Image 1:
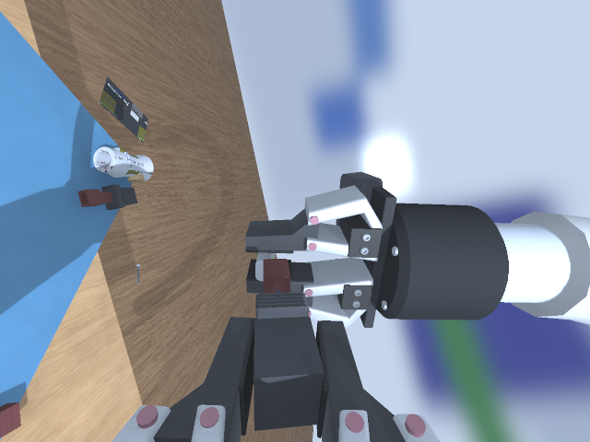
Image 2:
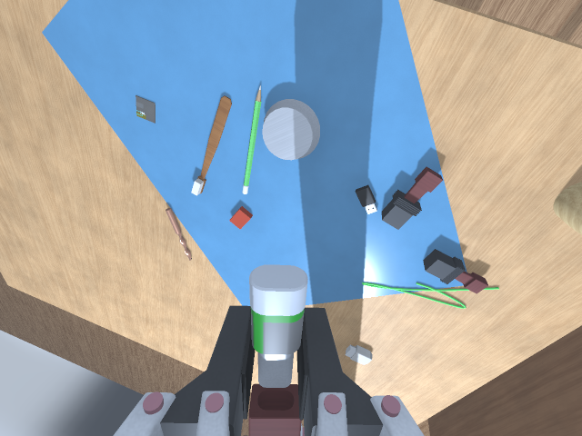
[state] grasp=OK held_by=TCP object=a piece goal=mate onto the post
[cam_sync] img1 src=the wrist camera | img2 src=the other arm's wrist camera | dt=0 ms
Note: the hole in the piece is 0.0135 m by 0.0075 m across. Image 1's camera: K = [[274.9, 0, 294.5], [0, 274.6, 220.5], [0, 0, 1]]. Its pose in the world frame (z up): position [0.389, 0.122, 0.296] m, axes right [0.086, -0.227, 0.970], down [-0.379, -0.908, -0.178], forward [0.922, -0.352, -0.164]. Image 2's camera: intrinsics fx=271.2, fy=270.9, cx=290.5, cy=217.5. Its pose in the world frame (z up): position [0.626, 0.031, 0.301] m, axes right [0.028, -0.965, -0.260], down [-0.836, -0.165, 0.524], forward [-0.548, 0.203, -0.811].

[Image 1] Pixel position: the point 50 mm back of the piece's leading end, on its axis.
(282,346)

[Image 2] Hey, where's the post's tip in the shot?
(275,378)

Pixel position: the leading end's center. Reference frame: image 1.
(274,273)

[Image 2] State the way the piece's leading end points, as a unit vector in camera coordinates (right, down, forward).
[0.05, -0.93, -0.36]

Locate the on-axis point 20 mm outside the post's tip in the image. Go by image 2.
(273,406)

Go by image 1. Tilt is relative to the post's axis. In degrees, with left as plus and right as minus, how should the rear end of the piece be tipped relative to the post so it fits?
+7°

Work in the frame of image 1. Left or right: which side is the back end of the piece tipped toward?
Right

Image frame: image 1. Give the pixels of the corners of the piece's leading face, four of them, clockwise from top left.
(263,258), (287,258), (286,287), (262,288)

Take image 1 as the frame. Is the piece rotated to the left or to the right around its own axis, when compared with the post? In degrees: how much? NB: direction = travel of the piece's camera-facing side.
0°

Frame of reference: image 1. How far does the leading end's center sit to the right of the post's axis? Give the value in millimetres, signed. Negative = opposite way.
7.3

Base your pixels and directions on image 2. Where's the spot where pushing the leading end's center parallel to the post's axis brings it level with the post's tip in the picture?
(276,398)

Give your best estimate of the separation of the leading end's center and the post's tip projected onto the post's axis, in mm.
1.2 mm

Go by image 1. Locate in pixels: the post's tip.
(261,271)

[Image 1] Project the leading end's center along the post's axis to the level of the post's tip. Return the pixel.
(275,272)

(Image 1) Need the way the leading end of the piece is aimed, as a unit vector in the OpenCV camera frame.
[-0.12, -0.37, 0.92]

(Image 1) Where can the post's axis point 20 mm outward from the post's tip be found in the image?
(257,293)

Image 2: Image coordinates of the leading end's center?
(275,399)

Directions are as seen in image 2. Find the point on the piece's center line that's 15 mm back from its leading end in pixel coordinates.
(274,426)

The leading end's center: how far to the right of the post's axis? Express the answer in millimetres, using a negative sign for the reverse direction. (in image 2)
0.7
